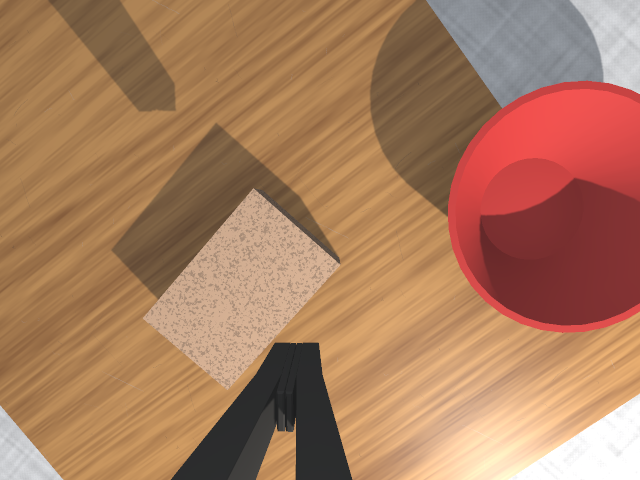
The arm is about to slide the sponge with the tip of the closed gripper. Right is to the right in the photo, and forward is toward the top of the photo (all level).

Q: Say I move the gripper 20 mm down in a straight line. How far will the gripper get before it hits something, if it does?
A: All the way
